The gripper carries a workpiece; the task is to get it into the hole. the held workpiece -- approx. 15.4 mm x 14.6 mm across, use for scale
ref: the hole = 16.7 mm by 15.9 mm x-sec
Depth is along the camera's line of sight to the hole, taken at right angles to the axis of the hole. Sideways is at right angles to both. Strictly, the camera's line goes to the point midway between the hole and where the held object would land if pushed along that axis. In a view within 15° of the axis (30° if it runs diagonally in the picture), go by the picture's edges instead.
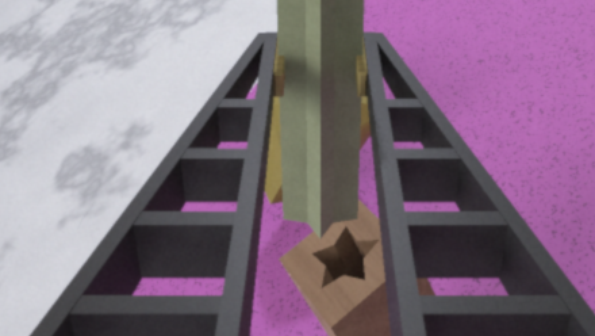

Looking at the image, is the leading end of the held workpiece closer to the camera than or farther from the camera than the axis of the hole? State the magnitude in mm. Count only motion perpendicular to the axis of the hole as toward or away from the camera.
3 mm closer

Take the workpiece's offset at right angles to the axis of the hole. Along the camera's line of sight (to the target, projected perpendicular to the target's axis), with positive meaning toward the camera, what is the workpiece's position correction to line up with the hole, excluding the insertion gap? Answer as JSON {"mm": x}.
{"mm": -3}

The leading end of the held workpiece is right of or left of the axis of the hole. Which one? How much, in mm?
0 mm

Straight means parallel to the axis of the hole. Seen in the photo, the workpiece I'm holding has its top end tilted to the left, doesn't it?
No

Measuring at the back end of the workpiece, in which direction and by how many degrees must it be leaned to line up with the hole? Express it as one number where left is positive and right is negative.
+22°

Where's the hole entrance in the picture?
(344, 256)

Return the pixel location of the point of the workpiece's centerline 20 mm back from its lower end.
(320, 132)

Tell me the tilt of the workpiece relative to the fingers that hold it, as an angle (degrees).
90

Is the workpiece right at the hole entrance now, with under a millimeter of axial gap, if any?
No

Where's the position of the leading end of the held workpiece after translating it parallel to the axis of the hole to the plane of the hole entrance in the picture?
(351, 266)
